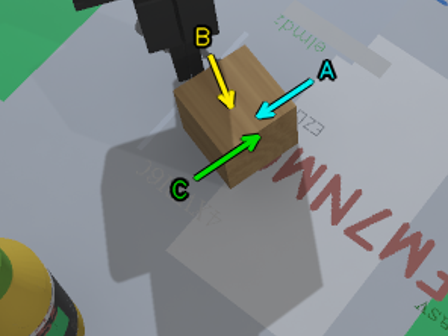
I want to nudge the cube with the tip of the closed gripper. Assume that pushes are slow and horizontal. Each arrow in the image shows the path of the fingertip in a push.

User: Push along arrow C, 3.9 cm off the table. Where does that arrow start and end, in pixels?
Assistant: From (196, 178) to (257, 137)

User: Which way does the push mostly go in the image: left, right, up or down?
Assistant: right

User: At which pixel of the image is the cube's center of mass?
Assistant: (237, 117)

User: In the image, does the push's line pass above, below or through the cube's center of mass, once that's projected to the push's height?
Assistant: Below it

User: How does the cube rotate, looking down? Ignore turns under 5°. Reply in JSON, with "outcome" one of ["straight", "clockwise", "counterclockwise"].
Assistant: {"outcome": "counterclockwise"}
